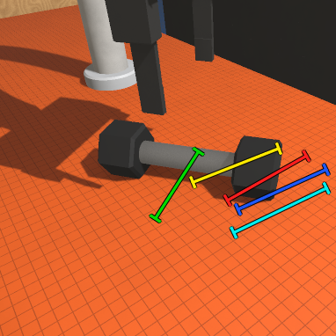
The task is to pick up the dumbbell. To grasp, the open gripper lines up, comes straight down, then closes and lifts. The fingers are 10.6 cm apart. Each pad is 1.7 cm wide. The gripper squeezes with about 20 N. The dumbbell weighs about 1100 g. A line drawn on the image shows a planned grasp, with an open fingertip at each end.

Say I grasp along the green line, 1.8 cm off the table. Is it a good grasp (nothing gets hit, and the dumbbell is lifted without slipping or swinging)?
Yes
